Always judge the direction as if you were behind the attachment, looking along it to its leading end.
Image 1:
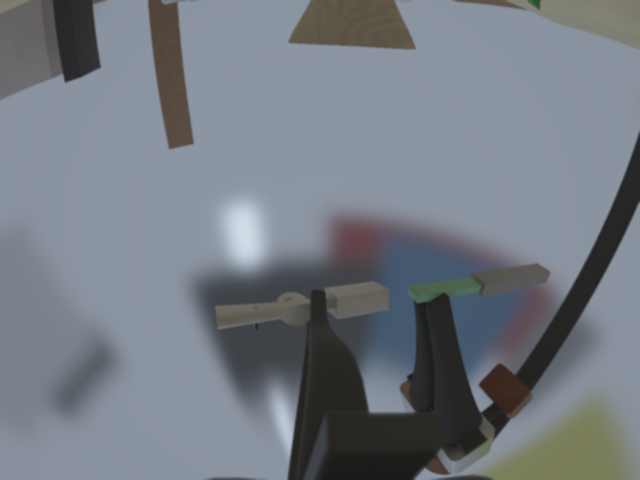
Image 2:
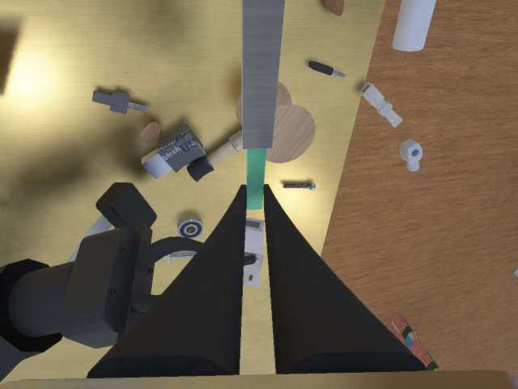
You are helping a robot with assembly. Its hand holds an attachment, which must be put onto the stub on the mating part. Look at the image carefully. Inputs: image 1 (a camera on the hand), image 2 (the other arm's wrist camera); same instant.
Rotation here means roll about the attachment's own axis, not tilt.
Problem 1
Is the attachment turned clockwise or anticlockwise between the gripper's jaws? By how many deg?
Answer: anticlockwise, 17°
